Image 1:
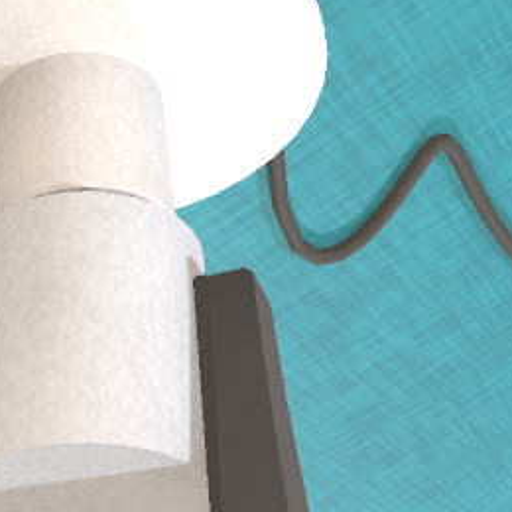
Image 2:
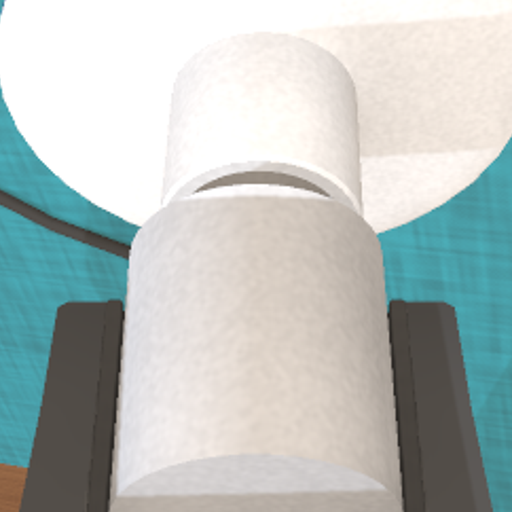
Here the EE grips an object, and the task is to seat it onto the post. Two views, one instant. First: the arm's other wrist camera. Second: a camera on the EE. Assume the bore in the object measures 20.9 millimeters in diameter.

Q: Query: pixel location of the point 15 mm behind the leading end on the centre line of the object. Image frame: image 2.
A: [256, 407]
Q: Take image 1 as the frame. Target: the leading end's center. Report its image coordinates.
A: [85, 261]
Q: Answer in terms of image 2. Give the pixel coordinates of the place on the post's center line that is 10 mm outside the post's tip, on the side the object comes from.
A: [259, 315]
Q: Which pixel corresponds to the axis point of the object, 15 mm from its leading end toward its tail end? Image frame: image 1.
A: [85, 400]
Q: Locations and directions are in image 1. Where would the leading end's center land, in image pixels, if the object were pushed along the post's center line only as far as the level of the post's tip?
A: [84, 234]
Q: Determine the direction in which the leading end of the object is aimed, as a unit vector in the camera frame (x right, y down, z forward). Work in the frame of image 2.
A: [0.00, -0.71, 0.71]
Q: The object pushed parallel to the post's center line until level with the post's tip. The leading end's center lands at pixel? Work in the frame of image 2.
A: [256, 232]
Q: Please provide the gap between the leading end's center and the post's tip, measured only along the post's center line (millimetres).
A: 3
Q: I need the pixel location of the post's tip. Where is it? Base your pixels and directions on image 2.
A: [261, 227]
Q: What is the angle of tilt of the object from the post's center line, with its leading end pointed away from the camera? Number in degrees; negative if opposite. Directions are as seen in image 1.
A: 3
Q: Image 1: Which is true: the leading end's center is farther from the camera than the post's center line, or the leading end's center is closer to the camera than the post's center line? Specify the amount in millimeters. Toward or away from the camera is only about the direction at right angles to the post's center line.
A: 1 mm closer
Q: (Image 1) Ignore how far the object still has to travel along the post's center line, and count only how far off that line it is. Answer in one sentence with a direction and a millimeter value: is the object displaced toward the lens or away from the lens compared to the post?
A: It is displaced 1 mm toward the lens.
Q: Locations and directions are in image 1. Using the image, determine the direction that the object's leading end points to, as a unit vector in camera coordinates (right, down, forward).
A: [0.00, -0.71, 0.71]
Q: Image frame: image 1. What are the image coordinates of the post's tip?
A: [83, 239]
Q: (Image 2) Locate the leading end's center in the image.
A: [256, 259]
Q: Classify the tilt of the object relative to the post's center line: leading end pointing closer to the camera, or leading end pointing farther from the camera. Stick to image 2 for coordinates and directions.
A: closer
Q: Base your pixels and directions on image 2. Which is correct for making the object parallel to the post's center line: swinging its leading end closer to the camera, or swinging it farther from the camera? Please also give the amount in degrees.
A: 4° farther
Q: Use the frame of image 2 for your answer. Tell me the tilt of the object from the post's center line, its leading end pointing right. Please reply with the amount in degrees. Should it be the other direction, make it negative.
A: -1
